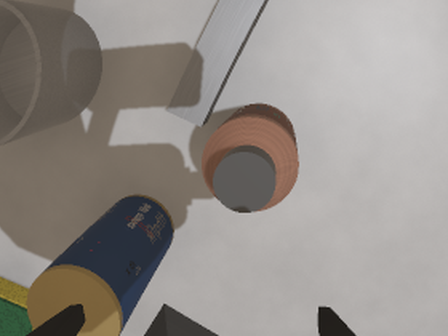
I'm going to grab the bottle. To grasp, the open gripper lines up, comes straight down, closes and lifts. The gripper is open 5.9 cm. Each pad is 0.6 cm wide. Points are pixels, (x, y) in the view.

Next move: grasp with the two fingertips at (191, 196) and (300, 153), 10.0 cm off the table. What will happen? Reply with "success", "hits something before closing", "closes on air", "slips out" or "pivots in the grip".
success
